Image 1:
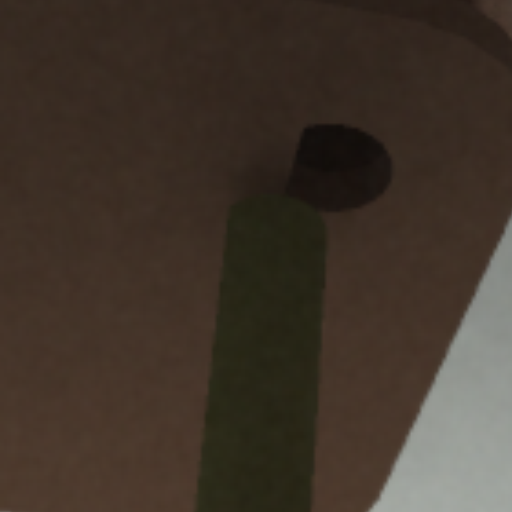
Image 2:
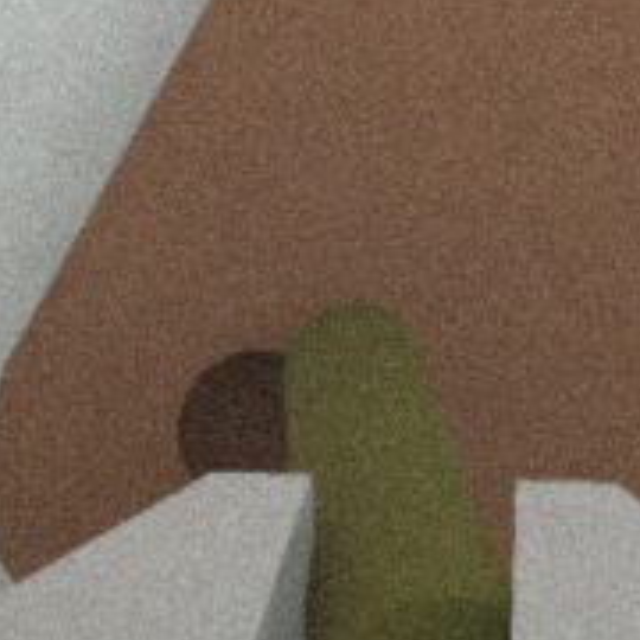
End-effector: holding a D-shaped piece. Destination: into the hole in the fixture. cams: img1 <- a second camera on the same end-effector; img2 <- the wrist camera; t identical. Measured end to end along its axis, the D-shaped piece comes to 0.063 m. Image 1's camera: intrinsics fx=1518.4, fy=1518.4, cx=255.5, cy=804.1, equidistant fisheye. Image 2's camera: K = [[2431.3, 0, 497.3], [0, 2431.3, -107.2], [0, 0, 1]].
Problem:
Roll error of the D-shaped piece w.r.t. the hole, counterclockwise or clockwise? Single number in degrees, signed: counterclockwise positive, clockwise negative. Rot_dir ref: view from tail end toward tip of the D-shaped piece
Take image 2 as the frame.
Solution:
28
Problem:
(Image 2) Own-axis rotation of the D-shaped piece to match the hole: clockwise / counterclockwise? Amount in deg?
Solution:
Clockwise, 28°
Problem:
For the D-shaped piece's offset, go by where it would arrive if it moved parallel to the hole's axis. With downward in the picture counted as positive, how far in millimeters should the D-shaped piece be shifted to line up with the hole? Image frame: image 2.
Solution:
+4 mm
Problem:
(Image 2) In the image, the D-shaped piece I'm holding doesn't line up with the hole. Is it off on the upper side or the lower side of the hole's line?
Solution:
upper
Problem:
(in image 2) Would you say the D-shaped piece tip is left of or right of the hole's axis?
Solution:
Right
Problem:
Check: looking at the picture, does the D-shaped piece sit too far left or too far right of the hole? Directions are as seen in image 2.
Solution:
Too far right
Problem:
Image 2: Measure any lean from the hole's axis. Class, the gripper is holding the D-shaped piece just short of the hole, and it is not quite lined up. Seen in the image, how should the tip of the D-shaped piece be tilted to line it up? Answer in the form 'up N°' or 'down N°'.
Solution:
down 2°
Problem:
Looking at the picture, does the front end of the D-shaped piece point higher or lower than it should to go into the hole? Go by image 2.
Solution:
higher
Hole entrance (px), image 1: [330, 169]
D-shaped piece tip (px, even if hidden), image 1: [273, 229]
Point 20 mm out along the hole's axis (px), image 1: [324, 363]
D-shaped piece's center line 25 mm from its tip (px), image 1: [251, 476]
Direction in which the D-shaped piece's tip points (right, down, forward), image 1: [0.07, -0.91, 0.40]
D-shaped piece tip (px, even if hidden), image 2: [356, 374]
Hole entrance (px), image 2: [258, 430]
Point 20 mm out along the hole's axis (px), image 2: [258, 497]
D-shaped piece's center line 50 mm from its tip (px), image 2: [415, 604]
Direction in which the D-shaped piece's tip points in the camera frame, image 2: [-0.10, 0.02, 0.99]
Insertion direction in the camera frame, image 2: [-0.10, 0.05, 0.99]
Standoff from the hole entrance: 2 mm
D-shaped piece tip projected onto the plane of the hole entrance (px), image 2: [355, 369]
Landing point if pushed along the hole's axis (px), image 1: [274, 212]
